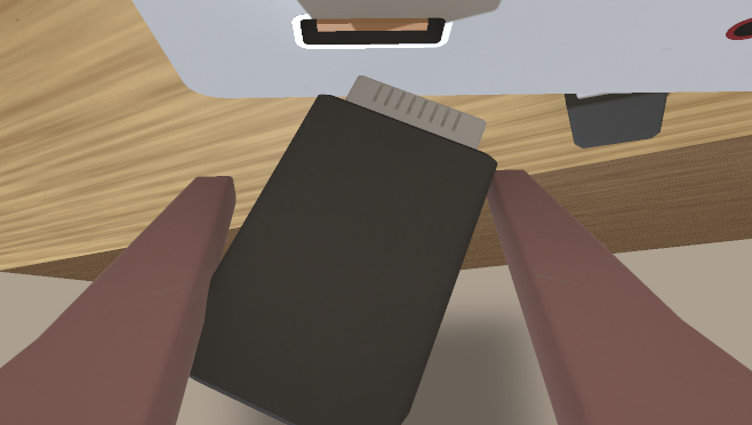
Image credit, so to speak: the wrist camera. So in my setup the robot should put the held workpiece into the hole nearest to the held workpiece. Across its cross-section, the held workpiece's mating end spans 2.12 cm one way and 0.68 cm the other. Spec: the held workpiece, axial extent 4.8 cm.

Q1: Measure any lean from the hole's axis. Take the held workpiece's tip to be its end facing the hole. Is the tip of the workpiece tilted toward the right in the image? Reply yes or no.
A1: yes
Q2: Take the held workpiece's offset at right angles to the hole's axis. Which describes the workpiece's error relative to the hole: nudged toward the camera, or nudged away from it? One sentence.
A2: It's nudged away from the camera.
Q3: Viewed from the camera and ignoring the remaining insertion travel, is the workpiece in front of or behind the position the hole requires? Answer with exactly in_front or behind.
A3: behind
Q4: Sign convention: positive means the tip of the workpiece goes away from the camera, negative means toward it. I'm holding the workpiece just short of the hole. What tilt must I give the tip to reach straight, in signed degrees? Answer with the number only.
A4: -13
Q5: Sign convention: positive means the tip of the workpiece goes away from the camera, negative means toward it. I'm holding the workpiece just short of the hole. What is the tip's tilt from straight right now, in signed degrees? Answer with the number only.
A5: 13
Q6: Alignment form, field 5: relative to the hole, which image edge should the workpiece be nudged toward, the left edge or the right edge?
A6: Left edge
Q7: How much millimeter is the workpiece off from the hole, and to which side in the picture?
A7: 6.7 mm to the right
